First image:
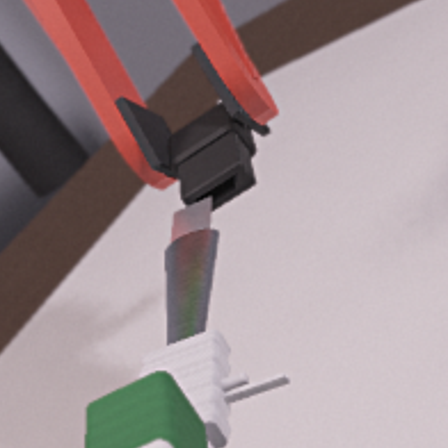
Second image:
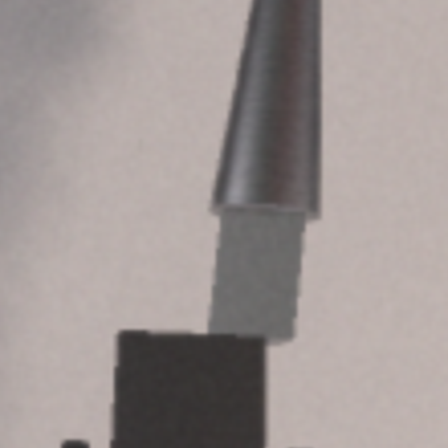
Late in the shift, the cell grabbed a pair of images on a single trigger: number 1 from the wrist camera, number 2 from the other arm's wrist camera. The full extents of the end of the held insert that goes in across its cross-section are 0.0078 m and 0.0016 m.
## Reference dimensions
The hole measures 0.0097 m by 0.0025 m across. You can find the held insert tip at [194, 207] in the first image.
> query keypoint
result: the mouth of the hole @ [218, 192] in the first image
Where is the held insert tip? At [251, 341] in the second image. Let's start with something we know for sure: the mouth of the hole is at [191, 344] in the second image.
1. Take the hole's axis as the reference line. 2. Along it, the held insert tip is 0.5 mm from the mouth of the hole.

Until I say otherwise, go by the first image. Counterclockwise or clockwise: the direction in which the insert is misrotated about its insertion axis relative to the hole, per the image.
clockwise

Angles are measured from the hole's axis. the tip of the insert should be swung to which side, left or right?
left

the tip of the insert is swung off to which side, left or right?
right

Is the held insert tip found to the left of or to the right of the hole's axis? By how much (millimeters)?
left, 5 mm

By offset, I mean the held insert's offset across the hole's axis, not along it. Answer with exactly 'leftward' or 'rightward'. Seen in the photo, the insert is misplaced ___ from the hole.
leftward

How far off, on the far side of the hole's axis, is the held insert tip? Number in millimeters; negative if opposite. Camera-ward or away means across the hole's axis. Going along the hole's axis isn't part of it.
+2

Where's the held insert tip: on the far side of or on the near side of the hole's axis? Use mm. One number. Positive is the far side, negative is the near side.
+2
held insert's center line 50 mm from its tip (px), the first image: [183, 385]
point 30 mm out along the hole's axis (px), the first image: [233, 282]
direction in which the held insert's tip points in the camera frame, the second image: [-0.10, 0.95, -0.30]
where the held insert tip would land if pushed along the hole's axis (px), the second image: [250, 346]
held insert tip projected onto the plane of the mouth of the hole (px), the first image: [194, 206]
